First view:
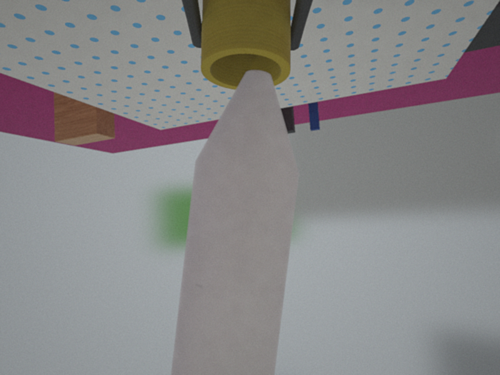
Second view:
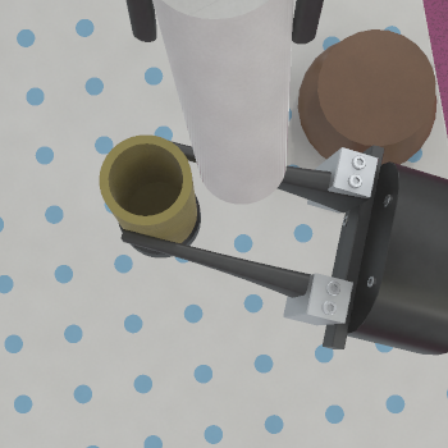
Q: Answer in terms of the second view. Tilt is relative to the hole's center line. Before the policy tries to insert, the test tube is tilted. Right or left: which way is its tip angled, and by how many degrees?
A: Right, 4 degrees

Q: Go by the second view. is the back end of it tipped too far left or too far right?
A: left

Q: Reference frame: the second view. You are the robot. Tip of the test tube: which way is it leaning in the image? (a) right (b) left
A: a

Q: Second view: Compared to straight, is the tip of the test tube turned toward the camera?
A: Yes

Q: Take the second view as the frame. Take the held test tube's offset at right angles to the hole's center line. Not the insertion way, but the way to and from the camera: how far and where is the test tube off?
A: 17 mm too close to the camera

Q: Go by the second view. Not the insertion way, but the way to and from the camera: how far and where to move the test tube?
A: 17 mm farther from the camera

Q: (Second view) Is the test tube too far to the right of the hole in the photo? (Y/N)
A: Y

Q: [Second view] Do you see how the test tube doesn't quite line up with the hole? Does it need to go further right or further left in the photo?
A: It needs to go further left.
